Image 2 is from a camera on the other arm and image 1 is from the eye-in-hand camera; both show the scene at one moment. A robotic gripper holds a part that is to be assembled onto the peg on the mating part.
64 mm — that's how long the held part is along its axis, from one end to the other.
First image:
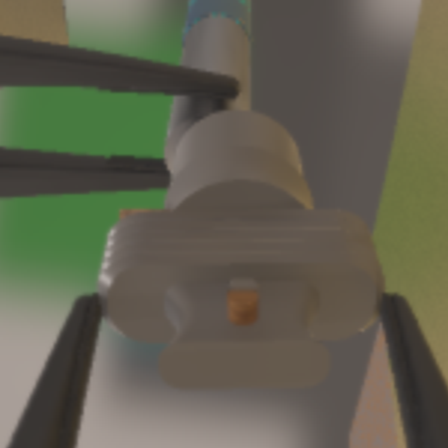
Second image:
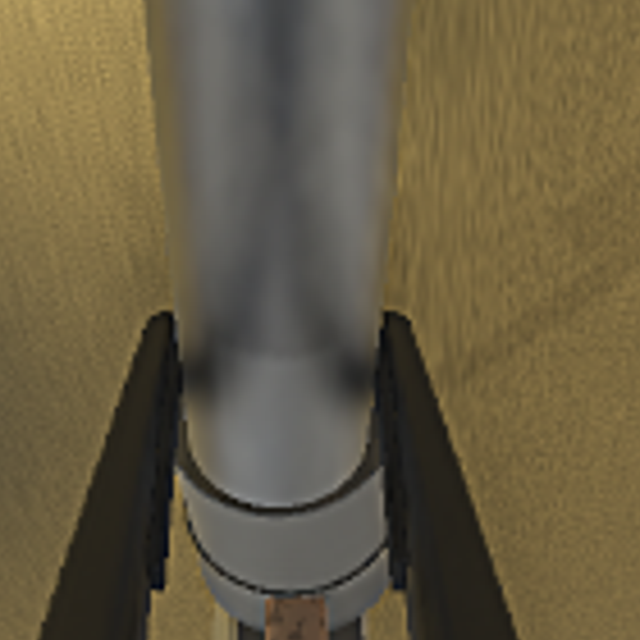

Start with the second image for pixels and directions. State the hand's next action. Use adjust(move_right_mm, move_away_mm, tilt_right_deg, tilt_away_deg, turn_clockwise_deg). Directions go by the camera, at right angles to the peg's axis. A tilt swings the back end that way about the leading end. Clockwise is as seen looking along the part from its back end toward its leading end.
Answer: adjust(-0.3, -6.3, -4, -1, 0)
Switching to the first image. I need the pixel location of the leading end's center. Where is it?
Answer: [236, 167]
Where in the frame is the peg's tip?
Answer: [208, 154]
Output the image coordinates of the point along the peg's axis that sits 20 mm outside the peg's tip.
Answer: [204, 204]
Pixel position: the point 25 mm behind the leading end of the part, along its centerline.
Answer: [239, 227]
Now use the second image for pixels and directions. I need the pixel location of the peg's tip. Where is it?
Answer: [278, 429]
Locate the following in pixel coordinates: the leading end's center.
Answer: [280, 413]
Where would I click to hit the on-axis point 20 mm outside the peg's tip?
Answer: [278, 519]
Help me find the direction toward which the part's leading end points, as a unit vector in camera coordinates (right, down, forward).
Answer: [-0.08, -0.63, -0.77]
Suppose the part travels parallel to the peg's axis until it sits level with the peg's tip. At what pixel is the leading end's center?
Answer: [280, 381]
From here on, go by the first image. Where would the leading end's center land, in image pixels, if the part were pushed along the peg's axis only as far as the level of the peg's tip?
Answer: [236, 153]
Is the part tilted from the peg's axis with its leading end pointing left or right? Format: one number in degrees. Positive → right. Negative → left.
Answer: -1
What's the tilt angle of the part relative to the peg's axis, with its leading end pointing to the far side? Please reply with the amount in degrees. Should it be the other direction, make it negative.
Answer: 4
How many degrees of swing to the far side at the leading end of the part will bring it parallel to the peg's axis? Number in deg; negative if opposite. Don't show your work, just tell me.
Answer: -4
